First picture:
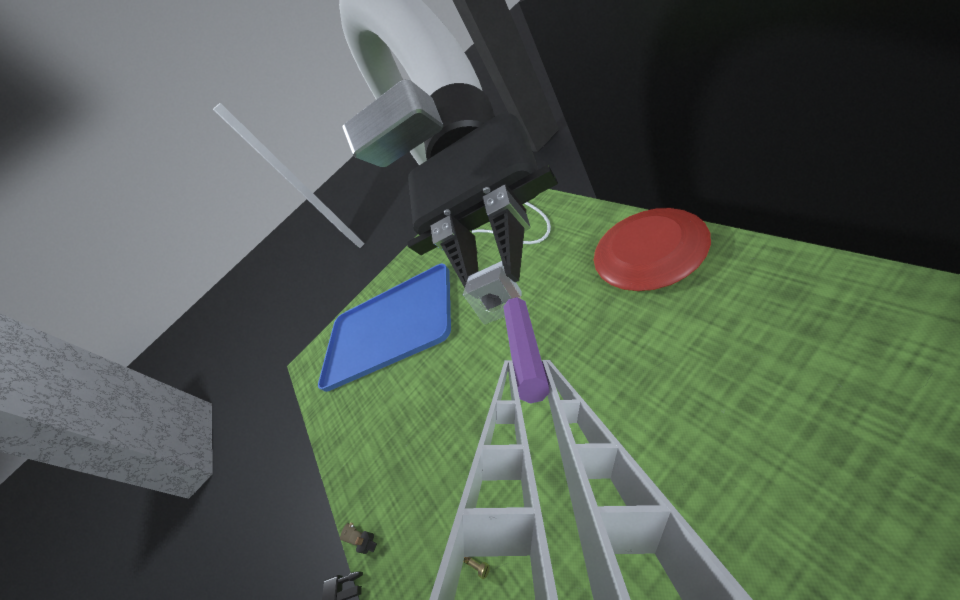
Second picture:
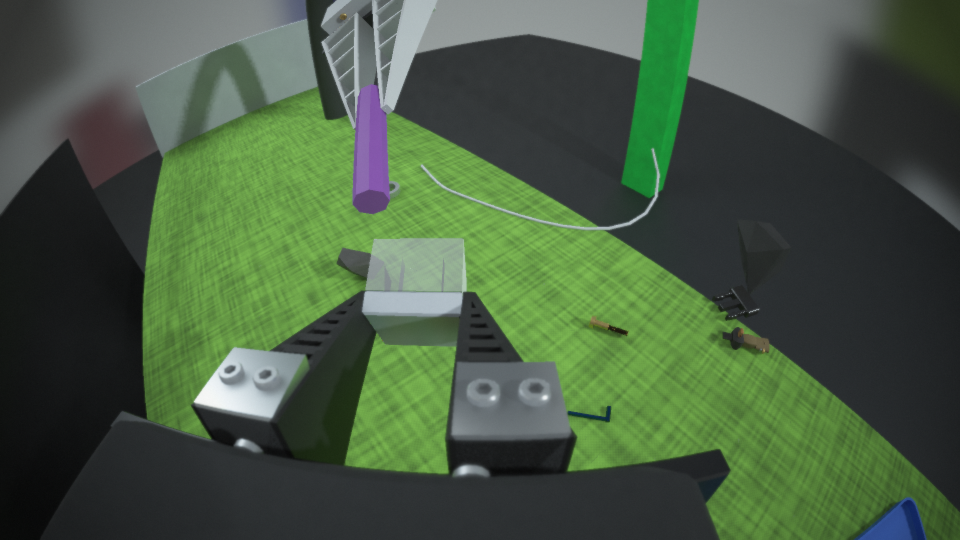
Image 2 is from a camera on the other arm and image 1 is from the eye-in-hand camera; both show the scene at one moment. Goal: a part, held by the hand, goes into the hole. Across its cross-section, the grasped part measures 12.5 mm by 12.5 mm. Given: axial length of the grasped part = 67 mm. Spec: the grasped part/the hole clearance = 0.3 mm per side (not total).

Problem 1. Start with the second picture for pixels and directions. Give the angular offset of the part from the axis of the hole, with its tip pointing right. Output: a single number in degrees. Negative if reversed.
+10.6
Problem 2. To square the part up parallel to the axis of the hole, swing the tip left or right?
left
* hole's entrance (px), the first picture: [491, 303]
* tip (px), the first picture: [515, 307]
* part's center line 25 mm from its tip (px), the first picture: [520, 332]
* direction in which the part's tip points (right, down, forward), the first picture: [-0.02, -0.46, 0.89]
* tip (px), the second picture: [371, 202]
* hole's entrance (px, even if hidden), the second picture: [423, 261]
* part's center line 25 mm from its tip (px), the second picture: [370, 154]
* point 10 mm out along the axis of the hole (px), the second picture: [426, 235]
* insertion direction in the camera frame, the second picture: [0.00, 0.86, -0.50]
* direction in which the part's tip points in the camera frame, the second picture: [0.19, 0.85, -0.49]
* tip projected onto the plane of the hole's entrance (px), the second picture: [360, 256]
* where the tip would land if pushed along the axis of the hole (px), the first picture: [517, 287]
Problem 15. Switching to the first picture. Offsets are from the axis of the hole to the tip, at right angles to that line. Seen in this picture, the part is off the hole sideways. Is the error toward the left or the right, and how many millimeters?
Toward the right, 14.5 mm
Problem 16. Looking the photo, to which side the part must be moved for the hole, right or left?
Left
